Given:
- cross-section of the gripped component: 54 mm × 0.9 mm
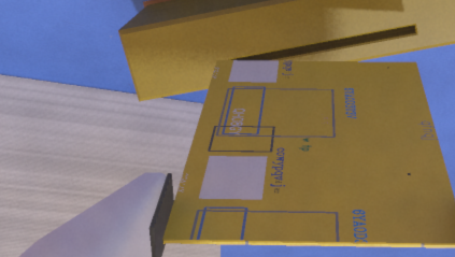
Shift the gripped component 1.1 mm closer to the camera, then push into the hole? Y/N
No. That move goes the wrong way. Swing the gripped component's back end 4° left and 5° closer to the camera, pivoting on its tip. Turn it 12° counterclockwise, as seen from its back end. Move the gripped component 1.1 mm farther from the camera. Then guide it straight in.
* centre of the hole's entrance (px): (321, 47)
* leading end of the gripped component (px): (316, 62)
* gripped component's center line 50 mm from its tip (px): (315, 148)
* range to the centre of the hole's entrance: 24.2 cm
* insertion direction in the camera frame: [0.09, -0.36, 0.93]
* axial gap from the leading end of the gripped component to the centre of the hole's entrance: 20.2 mm
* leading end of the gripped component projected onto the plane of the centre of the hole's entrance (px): (320, 42)
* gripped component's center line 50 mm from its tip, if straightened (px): (302, 128)
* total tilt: 6°
